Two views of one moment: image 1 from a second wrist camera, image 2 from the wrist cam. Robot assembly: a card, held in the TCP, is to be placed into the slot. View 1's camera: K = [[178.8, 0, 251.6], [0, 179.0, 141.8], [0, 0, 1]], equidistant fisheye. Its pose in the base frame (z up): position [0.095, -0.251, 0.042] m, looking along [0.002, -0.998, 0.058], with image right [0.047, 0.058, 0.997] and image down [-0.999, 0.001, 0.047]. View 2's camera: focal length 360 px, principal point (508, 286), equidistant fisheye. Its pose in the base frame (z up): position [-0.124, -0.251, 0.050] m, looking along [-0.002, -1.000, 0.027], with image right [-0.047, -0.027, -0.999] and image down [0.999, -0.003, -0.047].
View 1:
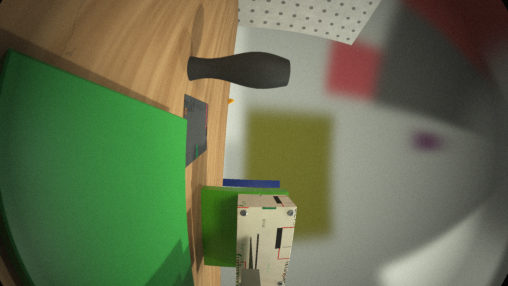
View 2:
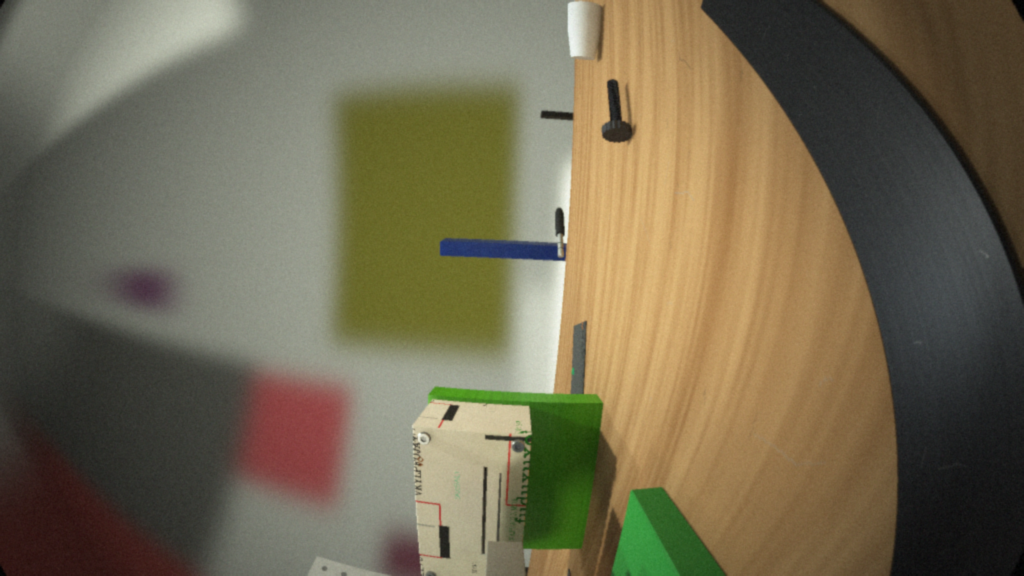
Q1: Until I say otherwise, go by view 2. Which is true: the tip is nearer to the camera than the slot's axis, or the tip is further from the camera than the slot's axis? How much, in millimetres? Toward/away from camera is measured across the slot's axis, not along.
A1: Nearer, 0.8 mm
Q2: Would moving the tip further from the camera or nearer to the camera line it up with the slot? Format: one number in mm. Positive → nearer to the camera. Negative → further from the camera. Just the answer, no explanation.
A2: -0.8
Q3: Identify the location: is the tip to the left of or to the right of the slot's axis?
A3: Right
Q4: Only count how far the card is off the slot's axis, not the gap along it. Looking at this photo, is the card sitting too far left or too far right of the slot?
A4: It's sitting too far right.
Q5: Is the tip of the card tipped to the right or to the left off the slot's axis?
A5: Left
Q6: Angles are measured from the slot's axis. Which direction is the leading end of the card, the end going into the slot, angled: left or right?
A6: left
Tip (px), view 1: (249, 259)
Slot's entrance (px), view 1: (256, 257)
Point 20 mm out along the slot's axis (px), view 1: (258, 269)
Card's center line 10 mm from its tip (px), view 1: (249, 266)
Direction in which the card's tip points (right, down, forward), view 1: [-0.03, 0.02, 1.00]
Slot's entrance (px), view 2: (484, 514)
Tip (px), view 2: (498, 519)
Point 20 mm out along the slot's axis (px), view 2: (480, 539)
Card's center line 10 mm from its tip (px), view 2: (497, 531)
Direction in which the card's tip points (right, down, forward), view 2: [0.00, -0.02, 1.00]
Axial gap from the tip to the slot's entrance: 3.9 mm
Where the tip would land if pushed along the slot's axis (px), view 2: (498, 514)
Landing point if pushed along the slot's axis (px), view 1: (249, 257)
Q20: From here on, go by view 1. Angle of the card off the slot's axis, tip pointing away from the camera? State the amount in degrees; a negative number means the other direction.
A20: 1
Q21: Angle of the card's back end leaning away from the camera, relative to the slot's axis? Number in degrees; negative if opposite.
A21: -1
